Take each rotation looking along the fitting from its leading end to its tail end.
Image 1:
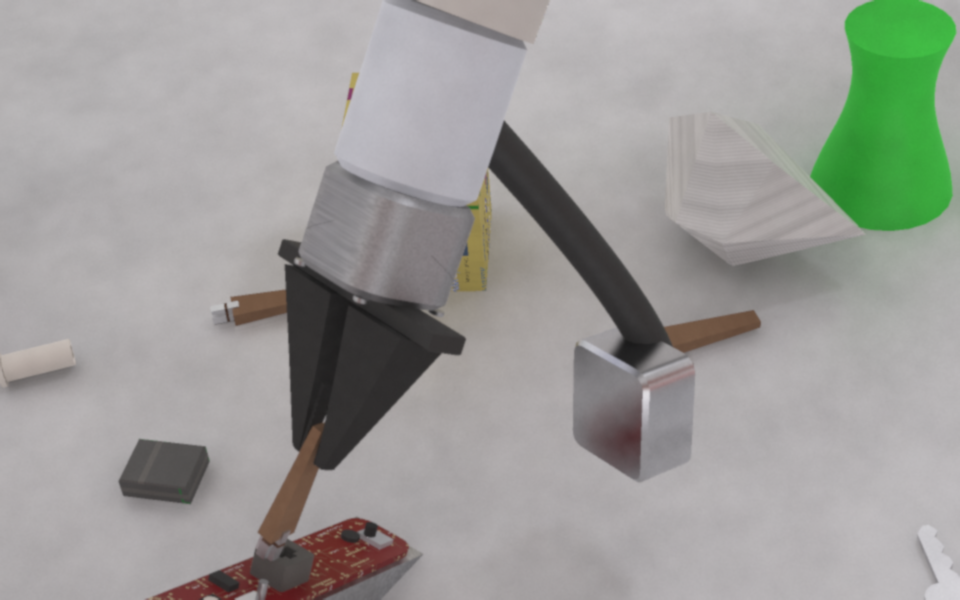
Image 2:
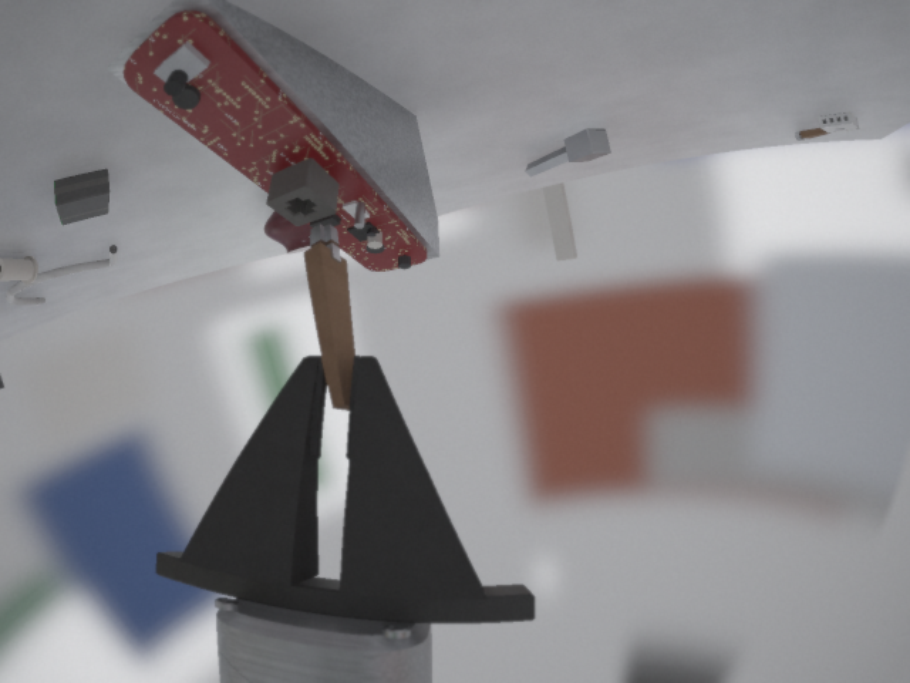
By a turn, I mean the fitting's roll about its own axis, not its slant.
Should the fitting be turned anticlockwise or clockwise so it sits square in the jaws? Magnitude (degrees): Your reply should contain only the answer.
22 degrees anticlockwise
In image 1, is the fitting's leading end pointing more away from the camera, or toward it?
Away
